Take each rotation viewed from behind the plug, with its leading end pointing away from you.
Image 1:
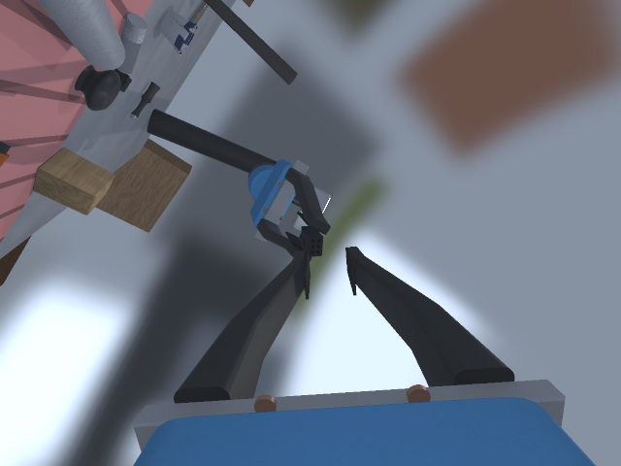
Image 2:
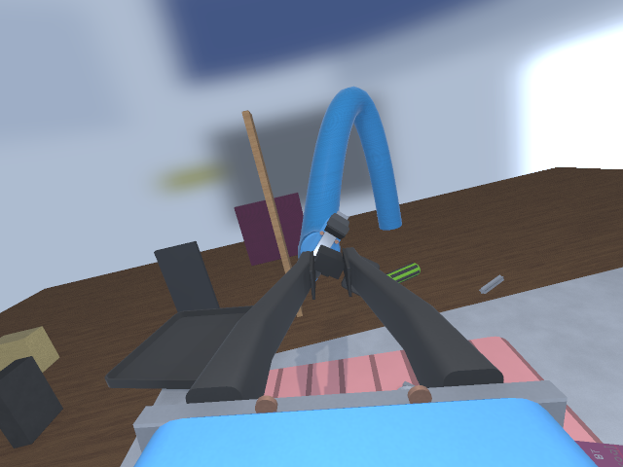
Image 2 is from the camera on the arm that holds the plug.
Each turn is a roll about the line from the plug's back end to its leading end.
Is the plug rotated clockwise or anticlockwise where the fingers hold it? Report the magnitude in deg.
29° clockwise
